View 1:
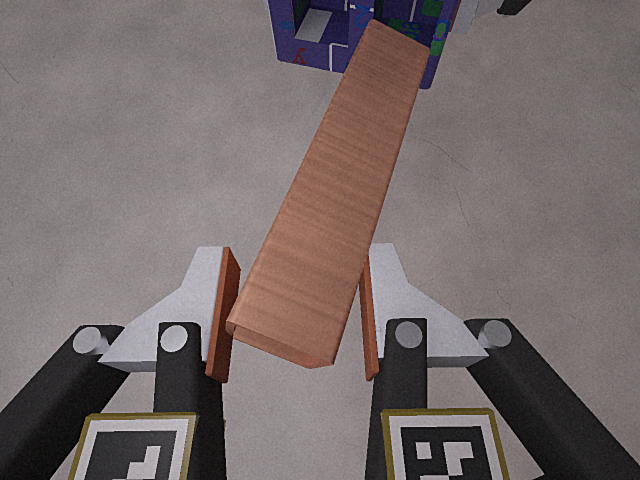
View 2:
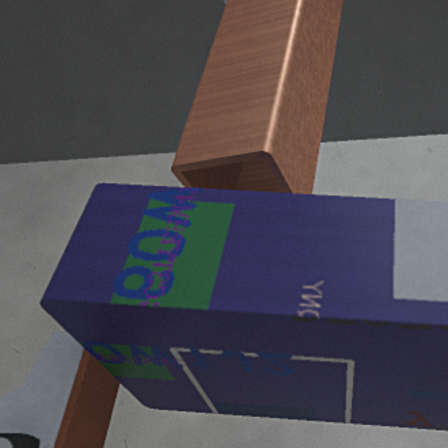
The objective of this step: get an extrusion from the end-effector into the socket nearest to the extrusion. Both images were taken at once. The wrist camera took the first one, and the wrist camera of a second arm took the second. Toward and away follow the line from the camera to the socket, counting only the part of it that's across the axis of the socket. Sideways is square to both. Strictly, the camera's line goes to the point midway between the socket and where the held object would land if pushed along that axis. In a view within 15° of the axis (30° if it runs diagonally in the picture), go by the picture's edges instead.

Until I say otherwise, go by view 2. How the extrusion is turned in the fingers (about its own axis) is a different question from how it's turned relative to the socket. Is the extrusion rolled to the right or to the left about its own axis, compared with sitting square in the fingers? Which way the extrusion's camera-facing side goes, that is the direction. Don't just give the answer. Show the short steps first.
Across its tip, its midline runs from (198, 203) to (291, 190)
Square in the fingers, that would run from (191, 193) to (295, 201)
So it's rolled about 17° to the left
=> Left

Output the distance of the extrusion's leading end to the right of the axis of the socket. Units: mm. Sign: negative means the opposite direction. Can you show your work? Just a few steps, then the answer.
Tip at (243, 197), socket at (216, 252)
Gap along the axis ≈ 14.7 mm
Pushed straight in, it lands at (228, 258)
Its miss has a component of 12.8 px to the right
Scale that way ≈ 5.99 px/mm
Offset = 12.8 / 5.99 = 2.1 mm
=> 2.1

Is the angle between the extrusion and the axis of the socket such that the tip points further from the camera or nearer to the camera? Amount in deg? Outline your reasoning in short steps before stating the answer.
Tip at (243, 197)
50 mm back along its center line: (282, 31)
If it were straight, that would be at (279, 49)
The difference has a component of 18.0 px nearer to the camera
At about 4.09 px/mm, that's 18.0 / 4.09 = 4.4 mm
Its back end leans asin(4.4 / 50) = 5° that way, so its tip points further from the camera
=> 5° further

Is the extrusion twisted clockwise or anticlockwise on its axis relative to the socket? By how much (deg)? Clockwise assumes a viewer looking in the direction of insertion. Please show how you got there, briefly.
Across its tip, its midline runs from (198, 203) to (291, 190)
Matched to the socket, that would run from (191, 193) to (295, 201)
So it's rolled about 16° clockwise
=> 16° clockwise
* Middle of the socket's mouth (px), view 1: (402, 29)
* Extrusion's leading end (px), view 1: (386, 62)
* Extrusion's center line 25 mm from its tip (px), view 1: (365, 116)
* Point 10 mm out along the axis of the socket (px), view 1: (396, 49)
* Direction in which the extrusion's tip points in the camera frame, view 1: [0.32, -0.83, 0.45]
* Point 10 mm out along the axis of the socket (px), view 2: (227, 209)
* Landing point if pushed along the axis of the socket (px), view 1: (396, 32)

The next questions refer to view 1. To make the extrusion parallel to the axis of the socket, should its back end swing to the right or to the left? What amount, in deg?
2° right

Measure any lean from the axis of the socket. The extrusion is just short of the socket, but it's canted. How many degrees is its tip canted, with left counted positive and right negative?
-2°
